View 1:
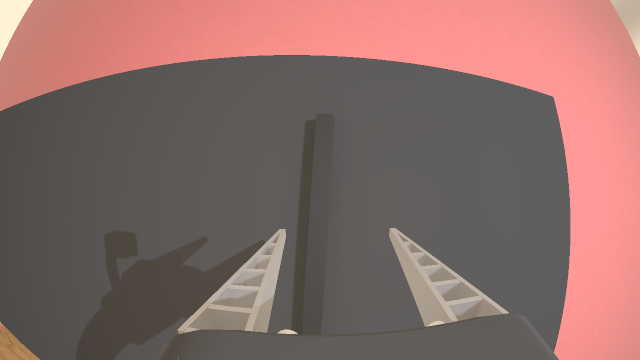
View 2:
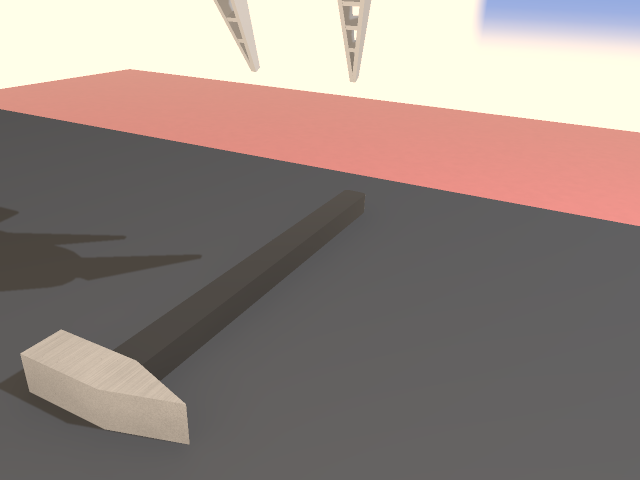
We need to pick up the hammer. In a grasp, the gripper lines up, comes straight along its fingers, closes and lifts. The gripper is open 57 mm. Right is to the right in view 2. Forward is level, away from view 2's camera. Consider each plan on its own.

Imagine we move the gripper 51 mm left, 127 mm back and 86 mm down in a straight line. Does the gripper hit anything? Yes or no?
No

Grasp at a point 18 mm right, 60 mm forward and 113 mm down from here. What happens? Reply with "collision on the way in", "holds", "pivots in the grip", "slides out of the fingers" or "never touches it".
pivots in the grip

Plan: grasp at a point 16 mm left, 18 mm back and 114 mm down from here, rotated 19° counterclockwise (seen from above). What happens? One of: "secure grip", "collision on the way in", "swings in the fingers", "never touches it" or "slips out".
swings in the fingers

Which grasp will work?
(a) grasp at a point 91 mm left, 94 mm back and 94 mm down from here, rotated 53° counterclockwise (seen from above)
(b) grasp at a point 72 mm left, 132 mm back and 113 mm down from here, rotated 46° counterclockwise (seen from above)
(b)

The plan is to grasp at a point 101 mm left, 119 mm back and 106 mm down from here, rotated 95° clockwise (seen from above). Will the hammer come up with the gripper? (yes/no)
yes

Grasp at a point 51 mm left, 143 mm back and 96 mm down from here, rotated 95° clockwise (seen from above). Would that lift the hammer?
No

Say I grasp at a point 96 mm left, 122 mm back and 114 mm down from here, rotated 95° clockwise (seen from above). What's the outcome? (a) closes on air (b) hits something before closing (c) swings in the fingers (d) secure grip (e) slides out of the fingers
d

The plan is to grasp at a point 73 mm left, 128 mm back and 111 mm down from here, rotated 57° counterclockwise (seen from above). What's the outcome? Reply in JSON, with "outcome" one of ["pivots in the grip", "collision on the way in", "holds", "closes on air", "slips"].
{"outcome": "holds"}

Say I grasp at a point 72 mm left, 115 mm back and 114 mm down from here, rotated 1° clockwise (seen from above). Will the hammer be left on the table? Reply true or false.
true

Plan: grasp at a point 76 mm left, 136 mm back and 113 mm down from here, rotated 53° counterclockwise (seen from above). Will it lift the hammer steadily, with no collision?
Yes.
